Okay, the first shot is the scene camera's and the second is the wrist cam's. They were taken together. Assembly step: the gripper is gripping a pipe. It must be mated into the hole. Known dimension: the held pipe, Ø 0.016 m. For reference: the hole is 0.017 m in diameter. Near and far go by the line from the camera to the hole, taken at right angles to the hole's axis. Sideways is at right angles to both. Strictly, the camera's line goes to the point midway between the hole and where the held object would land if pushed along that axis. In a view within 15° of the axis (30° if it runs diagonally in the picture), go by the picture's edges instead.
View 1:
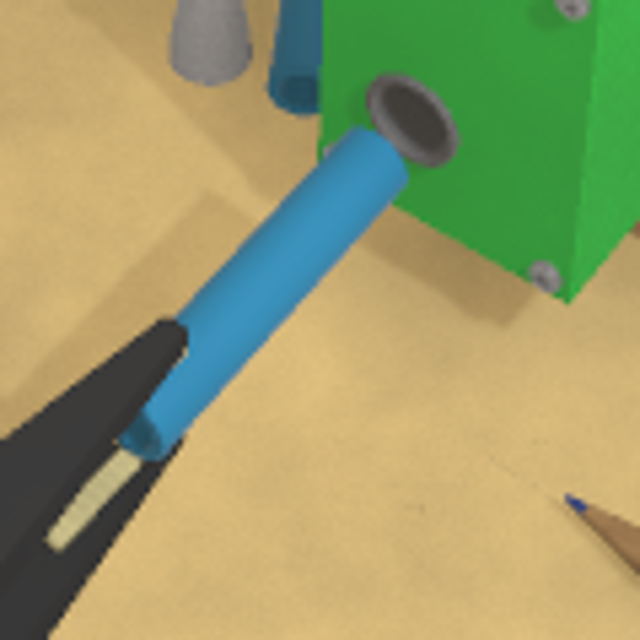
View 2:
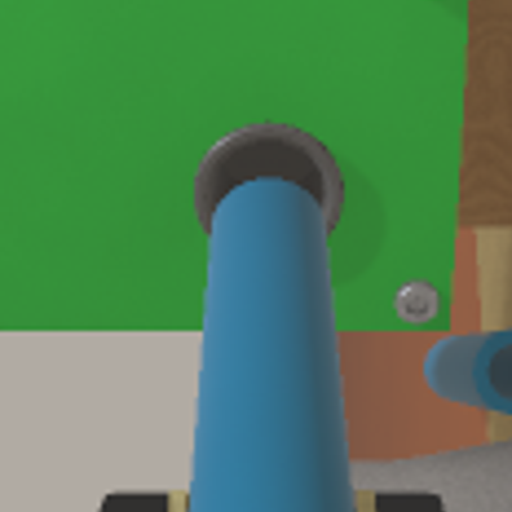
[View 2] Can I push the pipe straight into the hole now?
Yes. It's lined up and straight, so push it straight in.

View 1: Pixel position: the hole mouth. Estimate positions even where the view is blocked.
(409, 122)

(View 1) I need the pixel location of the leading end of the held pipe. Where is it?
(374, 160)

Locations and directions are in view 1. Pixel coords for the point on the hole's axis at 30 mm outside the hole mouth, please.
(325, 213)

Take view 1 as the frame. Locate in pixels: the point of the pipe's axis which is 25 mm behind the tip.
(303, 238)

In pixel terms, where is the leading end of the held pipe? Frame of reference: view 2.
(268, 231)

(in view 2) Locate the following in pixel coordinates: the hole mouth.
(268, 197)

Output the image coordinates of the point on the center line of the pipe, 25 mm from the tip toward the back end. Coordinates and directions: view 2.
(269, 314)

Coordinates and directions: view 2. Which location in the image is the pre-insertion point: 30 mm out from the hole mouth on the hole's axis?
(268, 287)

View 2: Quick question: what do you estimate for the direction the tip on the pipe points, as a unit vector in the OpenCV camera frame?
[-0.01, -0.46, 0.89]

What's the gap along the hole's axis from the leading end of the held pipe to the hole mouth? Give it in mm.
13 mm

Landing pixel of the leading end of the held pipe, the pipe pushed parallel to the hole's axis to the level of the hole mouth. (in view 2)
(268, 196)

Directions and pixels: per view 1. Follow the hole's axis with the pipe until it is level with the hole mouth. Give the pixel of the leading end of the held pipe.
(409, 122)

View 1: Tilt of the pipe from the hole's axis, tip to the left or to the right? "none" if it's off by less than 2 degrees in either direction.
none
